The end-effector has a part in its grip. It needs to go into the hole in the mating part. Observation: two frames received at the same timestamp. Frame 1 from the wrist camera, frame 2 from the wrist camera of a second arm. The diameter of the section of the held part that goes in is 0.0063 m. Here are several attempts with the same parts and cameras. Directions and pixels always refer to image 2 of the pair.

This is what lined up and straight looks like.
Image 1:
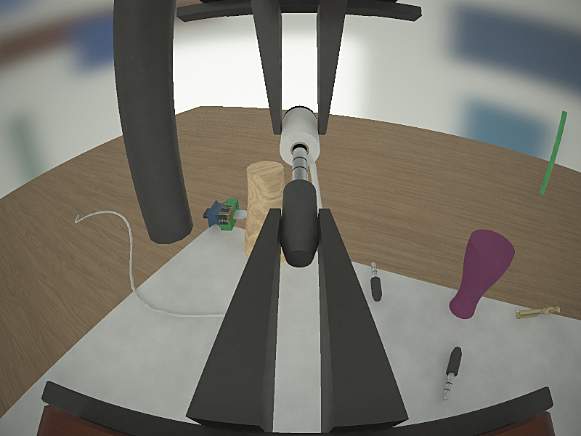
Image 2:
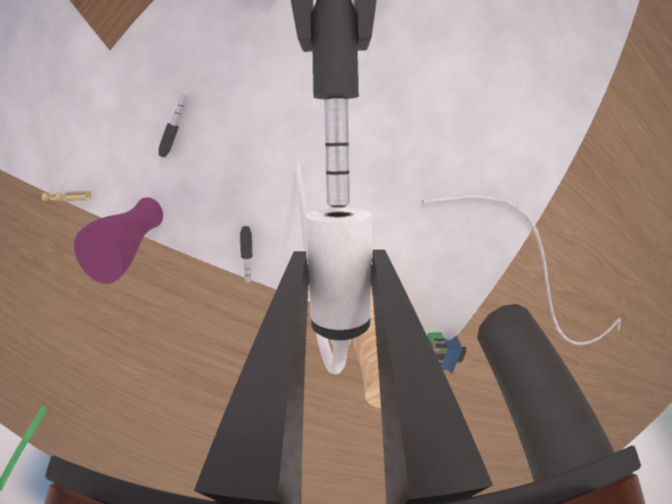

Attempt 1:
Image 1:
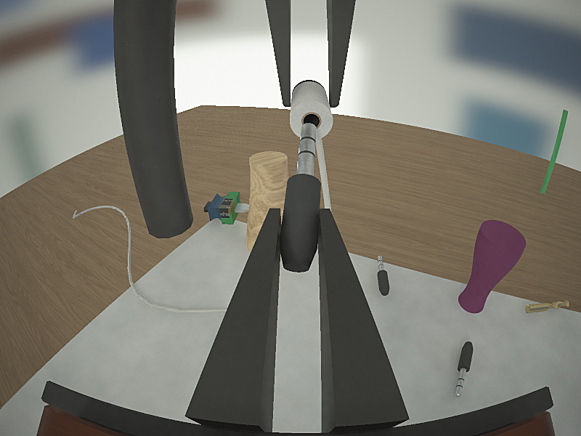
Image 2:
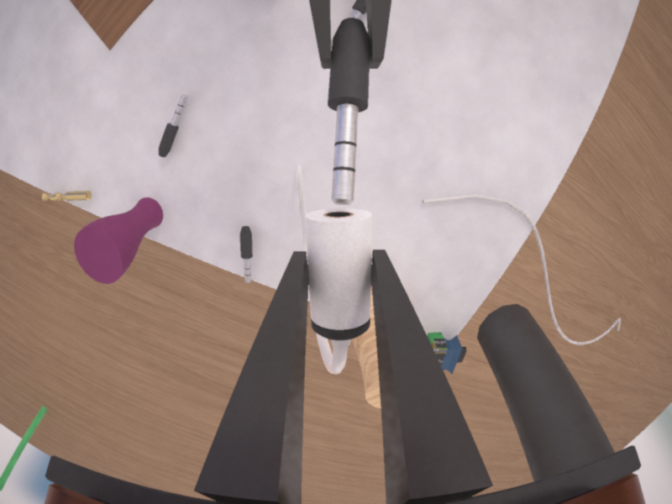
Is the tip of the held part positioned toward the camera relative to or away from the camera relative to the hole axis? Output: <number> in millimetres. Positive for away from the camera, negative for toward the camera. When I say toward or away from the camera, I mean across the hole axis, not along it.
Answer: +1.6
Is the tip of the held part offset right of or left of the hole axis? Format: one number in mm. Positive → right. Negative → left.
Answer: +1.1
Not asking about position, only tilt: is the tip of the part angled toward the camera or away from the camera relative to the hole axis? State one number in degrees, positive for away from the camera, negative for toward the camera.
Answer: -18
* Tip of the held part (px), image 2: (342, 203)
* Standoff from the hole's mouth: 2.7 mm

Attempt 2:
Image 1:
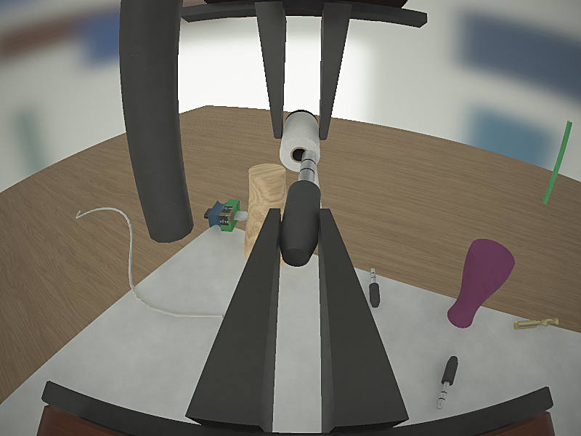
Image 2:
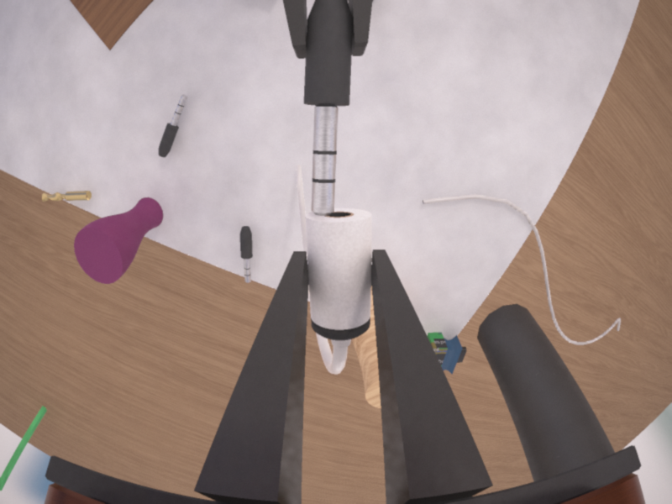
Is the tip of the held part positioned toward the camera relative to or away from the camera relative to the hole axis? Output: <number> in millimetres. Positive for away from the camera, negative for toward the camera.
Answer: -0.1
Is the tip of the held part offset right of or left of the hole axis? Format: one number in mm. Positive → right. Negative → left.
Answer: -4.4
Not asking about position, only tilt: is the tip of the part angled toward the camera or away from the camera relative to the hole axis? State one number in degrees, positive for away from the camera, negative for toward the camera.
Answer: +1
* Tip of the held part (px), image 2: (322, 214)
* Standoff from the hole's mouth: 0.3 mm

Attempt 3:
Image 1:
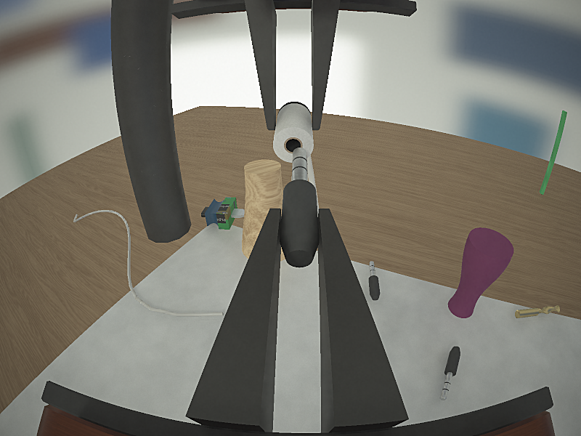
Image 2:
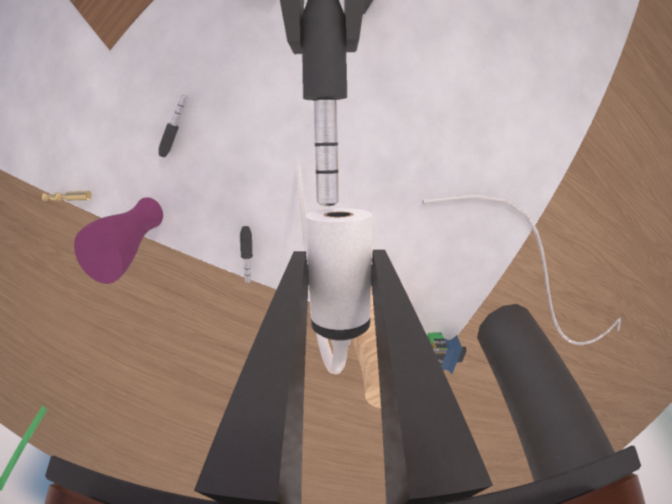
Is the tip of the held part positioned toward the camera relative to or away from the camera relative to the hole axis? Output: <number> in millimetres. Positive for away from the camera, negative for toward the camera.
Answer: +2.4
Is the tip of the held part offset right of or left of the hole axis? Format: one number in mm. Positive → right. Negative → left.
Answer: -2.9
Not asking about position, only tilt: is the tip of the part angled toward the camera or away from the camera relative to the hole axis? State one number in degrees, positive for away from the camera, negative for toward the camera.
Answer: 0
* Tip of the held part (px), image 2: (327, 204)
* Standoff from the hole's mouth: 2.4 mm
